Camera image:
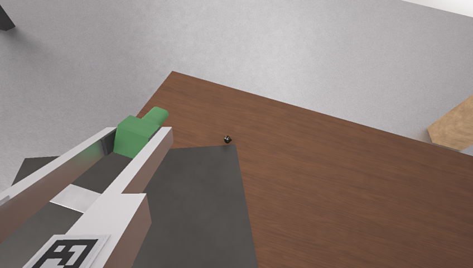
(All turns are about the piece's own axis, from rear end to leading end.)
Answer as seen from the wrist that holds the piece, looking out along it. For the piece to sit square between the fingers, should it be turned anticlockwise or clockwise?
Anticlockwise
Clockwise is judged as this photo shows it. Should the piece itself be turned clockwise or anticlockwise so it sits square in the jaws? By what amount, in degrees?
23.0° anticlockwise
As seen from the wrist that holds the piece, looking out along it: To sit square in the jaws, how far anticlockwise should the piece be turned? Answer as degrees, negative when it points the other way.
23.0
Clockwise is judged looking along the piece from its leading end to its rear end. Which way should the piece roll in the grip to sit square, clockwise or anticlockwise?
Clockwise
